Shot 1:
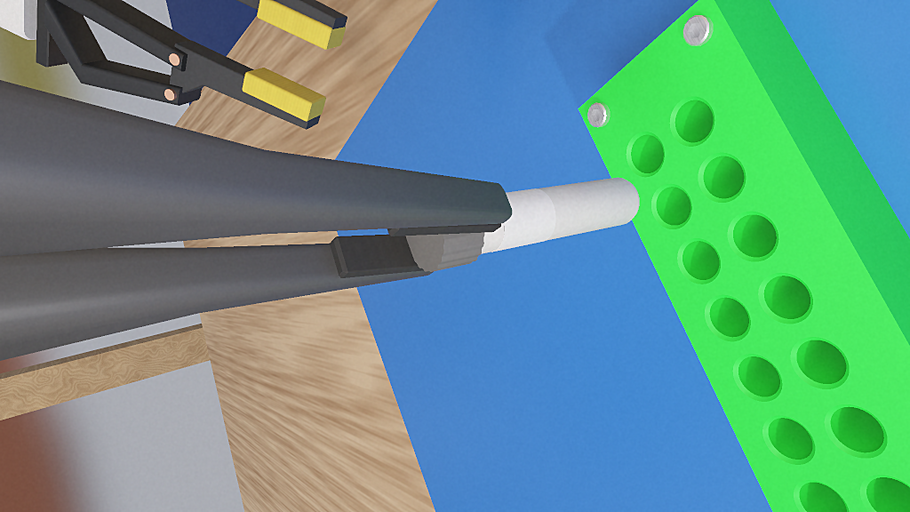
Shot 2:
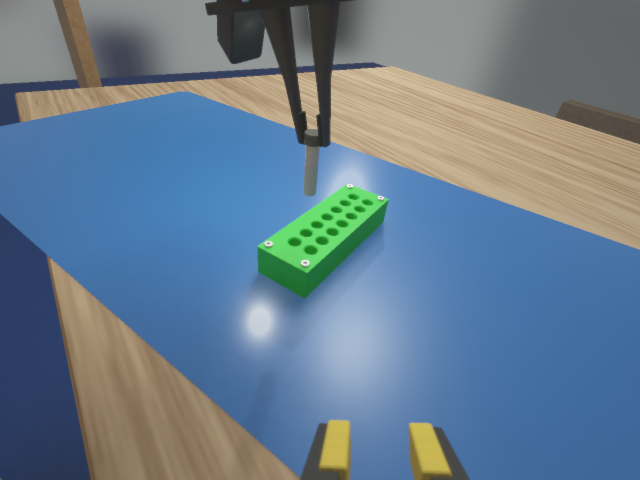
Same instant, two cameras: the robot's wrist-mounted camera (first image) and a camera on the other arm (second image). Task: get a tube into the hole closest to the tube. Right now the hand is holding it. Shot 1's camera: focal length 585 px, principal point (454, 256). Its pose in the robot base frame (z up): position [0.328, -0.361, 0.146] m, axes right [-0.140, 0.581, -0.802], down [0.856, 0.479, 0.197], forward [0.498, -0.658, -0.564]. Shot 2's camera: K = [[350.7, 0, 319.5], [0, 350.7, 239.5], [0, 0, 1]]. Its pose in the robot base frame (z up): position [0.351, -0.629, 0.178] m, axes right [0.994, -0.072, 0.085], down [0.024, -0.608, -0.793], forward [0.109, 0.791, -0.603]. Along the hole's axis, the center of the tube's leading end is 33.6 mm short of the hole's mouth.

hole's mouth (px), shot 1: (721, 177)
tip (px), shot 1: (622, 200)
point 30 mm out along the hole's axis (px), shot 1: (634, 197)
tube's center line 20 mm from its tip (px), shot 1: (542, 214)
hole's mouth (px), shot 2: (306, 232)
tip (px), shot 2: (309, 193)
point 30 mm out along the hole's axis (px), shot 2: (309, 197)
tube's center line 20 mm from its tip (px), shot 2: (311, 167)
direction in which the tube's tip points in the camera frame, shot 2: [-0.07, 0.77, 0.63]
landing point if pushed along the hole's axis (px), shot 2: (306, 232)
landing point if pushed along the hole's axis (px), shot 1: (720, 178)
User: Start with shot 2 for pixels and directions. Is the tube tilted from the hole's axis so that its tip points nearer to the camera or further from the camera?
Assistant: further
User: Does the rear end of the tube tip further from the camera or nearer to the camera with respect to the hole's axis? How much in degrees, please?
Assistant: 2° nearer
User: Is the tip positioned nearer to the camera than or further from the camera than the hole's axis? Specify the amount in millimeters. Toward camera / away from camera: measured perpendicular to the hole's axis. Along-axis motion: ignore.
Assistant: 0.0 mm
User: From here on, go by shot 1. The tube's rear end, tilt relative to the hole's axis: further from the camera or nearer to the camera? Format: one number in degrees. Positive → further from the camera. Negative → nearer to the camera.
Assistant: 1
